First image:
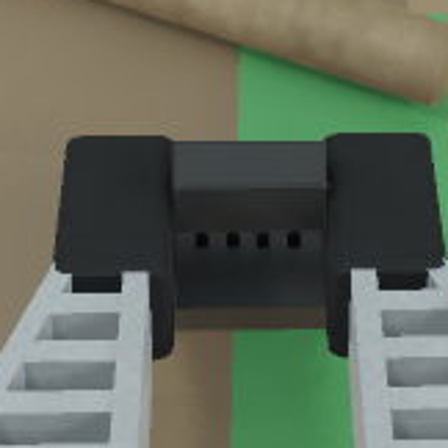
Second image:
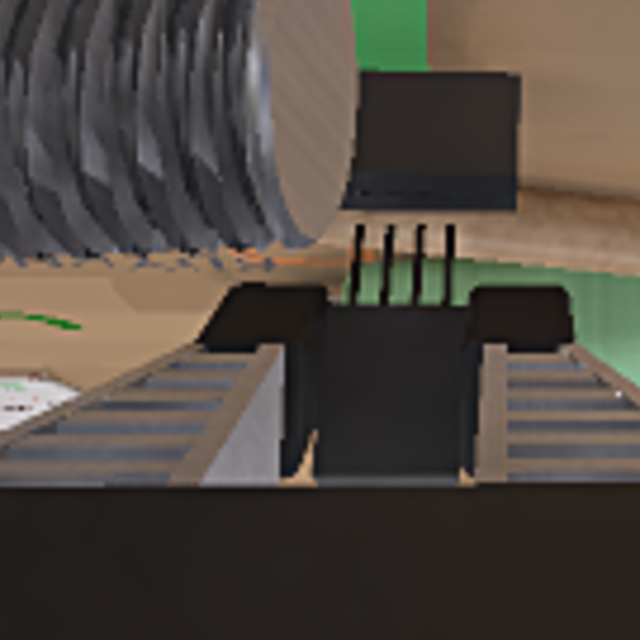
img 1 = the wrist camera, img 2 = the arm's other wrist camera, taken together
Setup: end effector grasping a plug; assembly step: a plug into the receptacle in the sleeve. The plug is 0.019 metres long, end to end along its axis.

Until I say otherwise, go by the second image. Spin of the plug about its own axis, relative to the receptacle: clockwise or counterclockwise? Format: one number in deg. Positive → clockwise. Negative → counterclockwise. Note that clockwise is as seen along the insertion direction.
0
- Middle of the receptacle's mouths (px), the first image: [247, 240]
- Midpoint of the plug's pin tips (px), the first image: [248, 231]
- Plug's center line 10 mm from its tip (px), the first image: [248, 198]
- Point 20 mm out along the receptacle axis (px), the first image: [247, 172]
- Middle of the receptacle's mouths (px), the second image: [408, 193]
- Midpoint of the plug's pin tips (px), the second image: [405, 225]
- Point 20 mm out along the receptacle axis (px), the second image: [389, 453]
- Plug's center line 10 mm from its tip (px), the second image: [396, 352]
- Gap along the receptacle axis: 0.0027 m
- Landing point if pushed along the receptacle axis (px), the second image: [408, 193]
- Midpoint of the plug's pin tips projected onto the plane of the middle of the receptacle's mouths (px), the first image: [248, 239]
